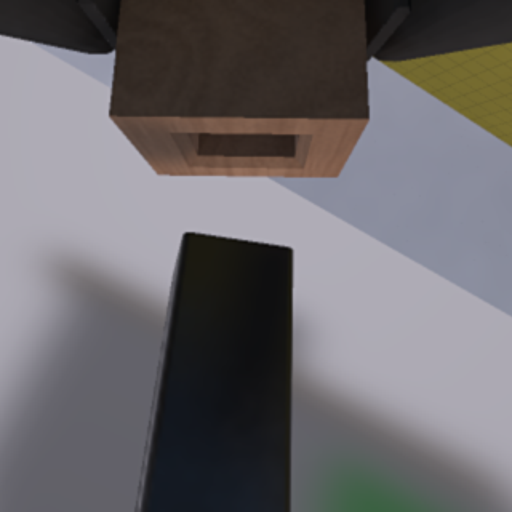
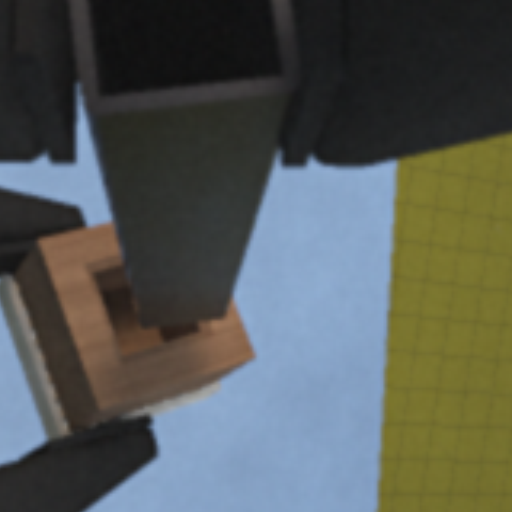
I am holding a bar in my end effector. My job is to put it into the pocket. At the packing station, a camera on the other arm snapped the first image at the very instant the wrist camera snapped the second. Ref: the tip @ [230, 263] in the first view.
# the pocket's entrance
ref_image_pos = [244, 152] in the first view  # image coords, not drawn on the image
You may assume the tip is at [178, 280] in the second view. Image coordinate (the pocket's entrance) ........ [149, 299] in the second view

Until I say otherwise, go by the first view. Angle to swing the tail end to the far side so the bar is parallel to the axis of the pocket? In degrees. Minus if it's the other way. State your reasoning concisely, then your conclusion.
If it were straight, the bar would be seen about 86° from end-on
It's seen about 64° from end-on
Its tail end leans 86 - 64 = 22° to the near side, so its tip points to the far side
Final answer: 22

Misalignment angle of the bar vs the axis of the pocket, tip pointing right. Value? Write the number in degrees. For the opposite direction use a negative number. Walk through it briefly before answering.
Tip at [230, 263]
20 mm back along its center line: [215, 420]
If it were straight, that would be at [224, 421]
The difference has a component of 7.7 px left
At about 8.08 px/mm, that's 7.7 / 8.08 = 1.0 mm
Its tail end leans asin(1.0 / 20) = 3° that way, so its tip points right
Final answer: 3

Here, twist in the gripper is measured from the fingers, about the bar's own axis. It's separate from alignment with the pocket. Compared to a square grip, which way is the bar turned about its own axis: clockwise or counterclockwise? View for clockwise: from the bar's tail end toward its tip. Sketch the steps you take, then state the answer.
Across its tip, its midline runs from [177, 256] to [281, 271]
Square in the fingers, that would run from [178, 252] to [279, 274]
So it's rolled about 8° counterclockwise
Final answer: Counterclockwise

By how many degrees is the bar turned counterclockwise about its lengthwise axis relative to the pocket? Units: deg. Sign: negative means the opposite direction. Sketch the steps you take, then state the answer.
Across its tip, its midline runs from [177, 256] to [281, 271]
Matched to the pocket, that would run from [177, 261] to [282, 266]
So it's rolled about 13° clockwise
Final answer: -13

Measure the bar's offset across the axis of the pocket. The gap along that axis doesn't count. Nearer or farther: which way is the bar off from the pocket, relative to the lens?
Nearer

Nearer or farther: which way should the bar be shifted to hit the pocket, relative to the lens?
Farther
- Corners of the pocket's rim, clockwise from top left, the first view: [182, 136], [300, 137], [295, 166], [197, 165]
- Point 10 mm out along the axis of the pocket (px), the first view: [242, 218]
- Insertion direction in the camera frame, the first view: [0.02, -0.95, 0.31]
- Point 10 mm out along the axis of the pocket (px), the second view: [167, 283]
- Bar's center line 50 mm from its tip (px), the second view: [178, 211]
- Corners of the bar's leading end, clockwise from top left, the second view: [128, 243], [215, 232], [227, 318], [139, 330]
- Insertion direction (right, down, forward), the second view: [-0.38, 0.31, 0.87]
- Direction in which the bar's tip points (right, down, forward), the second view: [-0.04, 0.17, 0.99]
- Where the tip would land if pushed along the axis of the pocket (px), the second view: [147, 309]
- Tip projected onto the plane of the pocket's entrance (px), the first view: [233, 150]
